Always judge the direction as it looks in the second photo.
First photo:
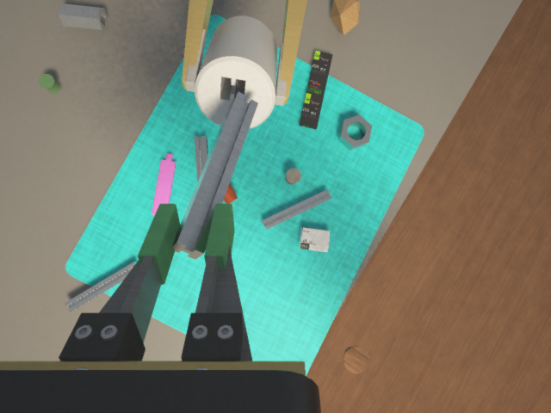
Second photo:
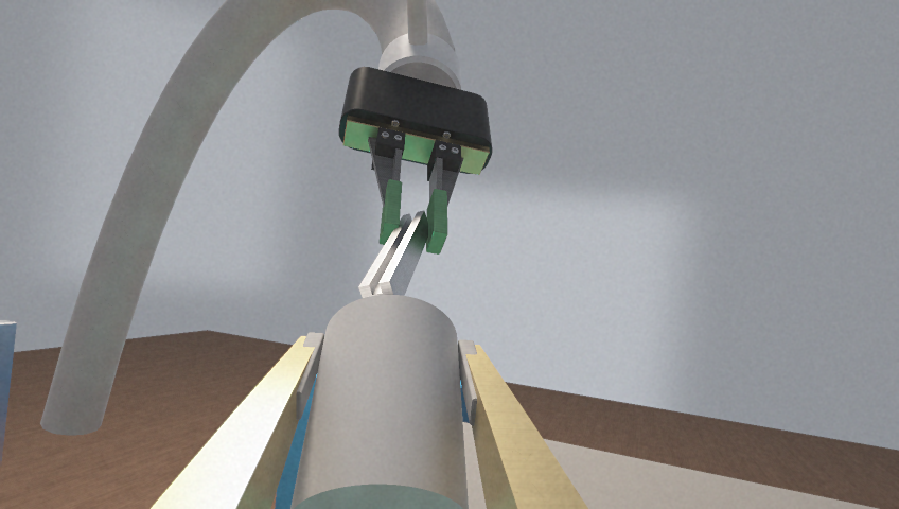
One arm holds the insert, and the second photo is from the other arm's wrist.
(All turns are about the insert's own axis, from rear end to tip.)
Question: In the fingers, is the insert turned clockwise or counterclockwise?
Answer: Counterclockwise
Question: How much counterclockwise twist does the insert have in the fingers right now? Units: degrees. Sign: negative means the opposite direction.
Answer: 29.0
